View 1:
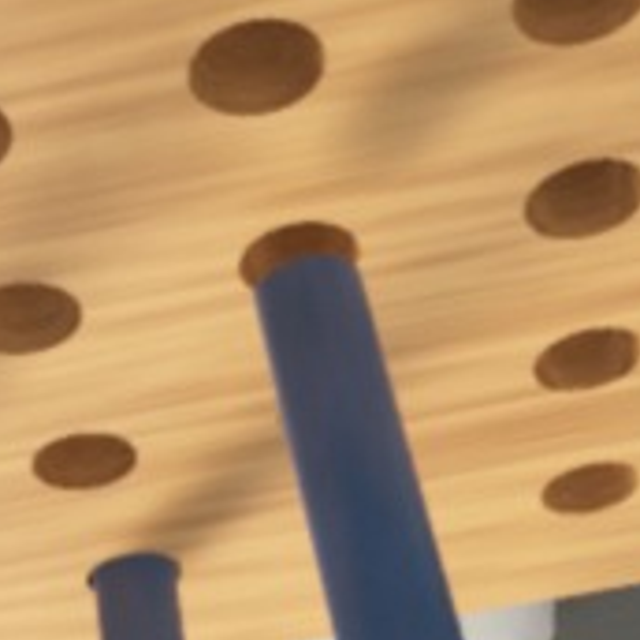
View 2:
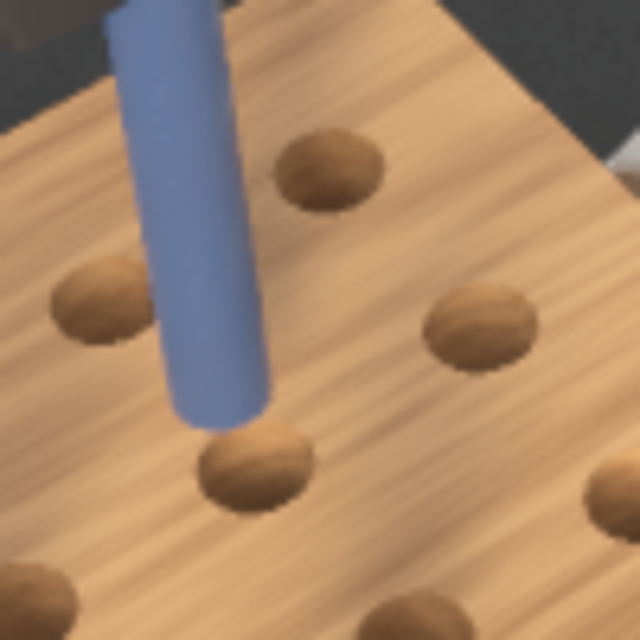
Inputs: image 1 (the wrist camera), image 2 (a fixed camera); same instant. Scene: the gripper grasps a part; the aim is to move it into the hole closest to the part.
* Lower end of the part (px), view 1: x=307, y=290
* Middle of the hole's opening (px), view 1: x=299, y=260
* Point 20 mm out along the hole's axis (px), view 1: x=345, y=493
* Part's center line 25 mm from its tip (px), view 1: x=389, y=605
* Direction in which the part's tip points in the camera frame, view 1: [-0.14, -0.80, 0.58]
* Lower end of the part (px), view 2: x=221, y=390
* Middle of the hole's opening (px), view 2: x=255, y=465
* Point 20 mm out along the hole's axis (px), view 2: x=218, y=301
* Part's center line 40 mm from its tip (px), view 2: x=164, y=21
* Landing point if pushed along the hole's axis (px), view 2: x=231, y=434
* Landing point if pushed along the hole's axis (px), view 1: x=295, y=229
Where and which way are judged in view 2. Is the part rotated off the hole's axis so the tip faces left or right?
Left
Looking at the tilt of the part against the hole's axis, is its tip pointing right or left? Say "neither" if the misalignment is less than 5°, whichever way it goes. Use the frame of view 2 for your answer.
neither
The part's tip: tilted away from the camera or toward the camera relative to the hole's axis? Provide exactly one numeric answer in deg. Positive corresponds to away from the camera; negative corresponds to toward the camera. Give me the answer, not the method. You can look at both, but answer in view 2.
-0.3
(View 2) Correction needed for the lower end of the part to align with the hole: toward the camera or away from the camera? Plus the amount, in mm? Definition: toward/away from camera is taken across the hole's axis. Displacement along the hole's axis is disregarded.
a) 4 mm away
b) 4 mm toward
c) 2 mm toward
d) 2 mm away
b
